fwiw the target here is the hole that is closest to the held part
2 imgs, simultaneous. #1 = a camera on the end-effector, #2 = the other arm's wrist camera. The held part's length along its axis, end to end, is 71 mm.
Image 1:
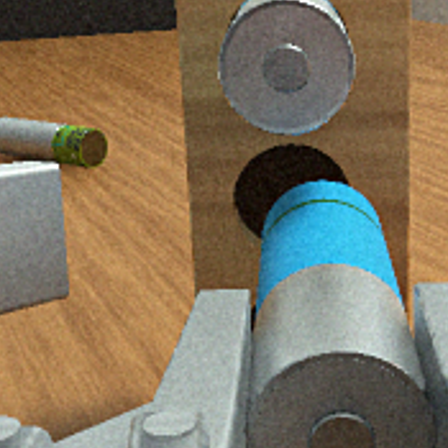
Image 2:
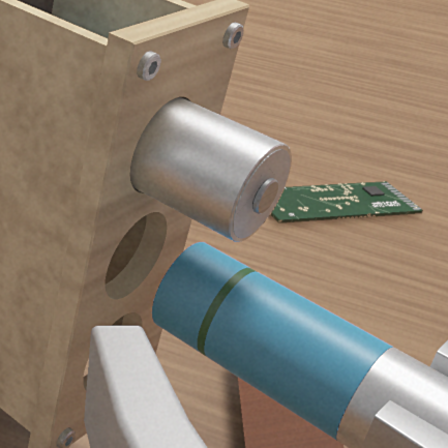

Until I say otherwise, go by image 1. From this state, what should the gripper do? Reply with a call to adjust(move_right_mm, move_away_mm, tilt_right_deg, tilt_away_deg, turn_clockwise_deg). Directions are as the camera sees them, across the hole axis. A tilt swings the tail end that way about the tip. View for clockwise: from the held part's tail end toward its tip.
adjust(-5.0, -4.2, 0, 0, 0)
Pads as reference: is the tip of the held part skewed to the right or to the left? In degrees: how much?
0 deg
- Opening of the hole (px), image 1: [292, 202]
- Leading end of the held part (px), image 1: [322, 237]
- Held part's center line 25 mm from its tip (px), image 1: [327, 289]
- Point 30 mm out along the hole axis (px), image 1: [292, 255]
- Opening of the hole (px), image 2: [136, 256]
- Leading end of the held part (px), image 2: [179, 283]
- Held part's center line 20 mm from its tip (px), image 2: [260, 331]
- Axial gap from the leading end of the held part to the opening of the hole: 9.0 mm
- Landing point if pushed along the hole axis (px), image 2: [146, 263]
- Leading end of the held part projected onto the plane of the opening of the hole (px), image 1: [320, 222]
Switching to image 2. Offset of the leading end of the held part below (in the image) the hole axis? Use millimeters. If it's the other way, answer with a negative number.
0.3
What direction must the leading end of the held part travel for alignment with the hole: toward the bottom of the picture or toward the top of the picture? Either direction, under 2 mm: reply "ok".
ok
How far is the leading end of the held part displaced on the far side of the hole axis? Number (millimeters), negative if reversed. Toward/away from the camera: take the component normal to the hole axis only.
6.6
